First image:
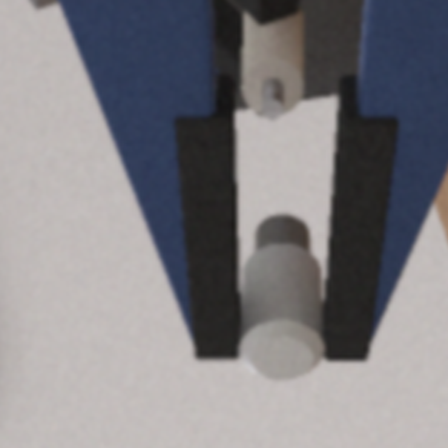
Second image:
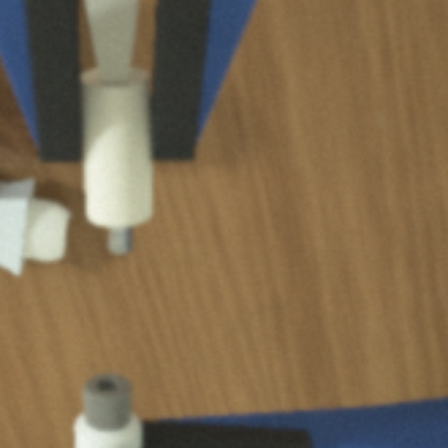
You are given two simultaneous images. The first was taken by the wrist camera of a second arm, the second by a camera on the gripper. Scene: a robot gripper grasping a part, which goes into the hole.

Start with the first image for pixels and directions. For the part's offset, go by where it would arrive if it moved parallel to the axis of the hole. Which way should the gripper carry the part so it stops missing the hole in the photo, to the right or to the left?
It should carry it to the right.
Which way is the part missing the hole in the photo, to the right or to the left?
It's missing it to the left.
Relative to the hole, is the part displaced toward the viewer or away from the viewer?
Toward the viewer
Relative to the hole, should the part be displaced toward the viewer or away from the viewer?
Away from the viewer
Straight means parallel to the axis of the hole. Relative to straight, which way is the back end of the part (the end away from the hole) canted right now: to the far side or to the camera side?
Far side
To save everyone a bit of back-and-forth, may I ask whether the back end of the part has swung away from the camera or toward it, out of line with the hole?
Away
